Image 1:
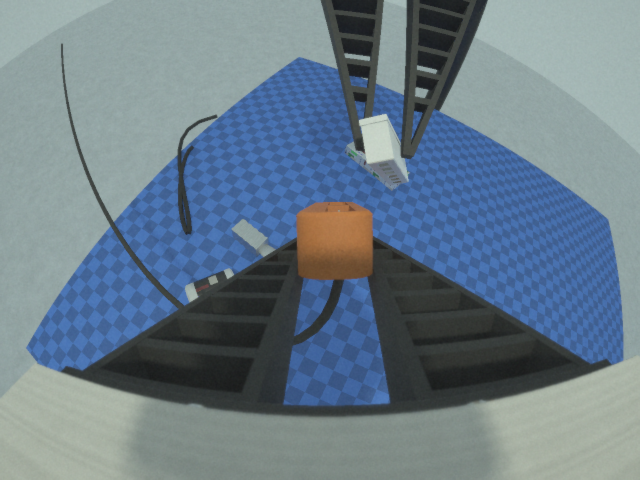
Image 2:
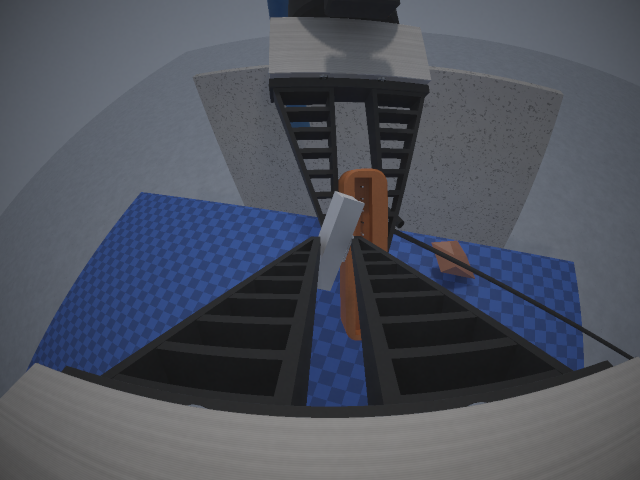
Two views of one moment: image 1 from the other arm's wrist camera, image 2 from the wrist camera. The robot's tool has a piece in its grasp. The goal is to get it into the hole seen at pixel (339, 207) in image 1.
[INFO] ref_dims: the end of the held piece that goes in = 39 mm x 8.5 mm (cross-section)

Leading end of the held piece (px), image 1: (391, 174)
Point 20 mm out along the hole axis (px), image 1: (338, 149)
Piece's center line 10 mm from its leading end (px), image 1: (387, 148)
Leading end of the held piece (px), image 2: (328, 234)
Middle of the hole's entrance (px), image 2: (363, 217)
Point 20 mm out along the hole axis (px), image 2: (375, 222)
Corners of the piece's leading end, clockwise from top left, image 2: (334, 190), (352, 196), (322, 273), (306, 270)
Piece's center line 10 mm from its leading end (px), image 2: (334, 242)
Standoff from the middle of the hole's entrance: 12 mm
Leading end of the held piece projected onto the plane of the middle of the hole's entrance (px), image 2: (325, 230)
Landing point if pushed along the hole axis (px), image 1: (391, 206)

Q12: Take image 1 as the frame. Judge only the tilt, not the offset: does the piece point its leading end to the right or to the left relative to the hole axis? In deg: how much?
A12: Right, 7 degrees

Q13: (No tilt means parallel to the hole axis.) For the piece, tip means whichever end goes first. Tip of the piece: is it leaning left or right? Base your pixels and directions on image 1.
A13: Right.

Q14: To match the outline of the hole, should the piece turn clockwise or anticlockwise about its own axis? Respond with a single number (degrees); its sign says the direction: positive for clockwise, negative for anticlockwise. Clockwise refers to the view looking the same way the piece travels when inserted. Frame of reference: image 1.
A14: -20

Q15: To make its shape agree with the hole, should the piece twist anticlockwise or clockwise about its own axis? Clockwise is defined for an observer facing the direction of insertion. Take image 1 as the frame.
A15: Anticlockwise

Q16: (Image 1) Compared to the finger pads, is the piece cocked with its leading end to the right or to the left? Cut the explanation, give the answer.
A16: Right

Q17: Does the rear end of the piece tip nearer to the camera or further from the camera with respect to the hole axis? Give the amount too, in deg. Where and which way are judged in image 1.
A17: Further, 11 degrees

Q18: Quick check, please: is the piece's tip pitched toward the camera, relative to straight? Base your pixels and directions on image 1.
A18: Yes

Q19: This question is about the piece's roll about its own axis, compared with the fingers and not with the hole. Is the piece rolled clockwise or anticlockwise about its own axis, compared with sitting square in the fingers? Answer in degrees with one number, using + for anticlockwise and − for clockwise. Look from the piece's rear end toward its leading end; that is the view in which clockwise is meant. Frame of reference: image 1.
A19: -22

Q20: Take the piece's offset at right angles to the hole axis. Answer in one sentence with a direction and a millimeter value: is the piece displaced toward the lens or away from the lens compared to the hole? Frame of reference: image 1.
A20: It is displaced 8 mm away from the lens.

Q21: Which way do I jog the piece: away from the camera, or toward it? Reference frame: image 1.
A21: toward
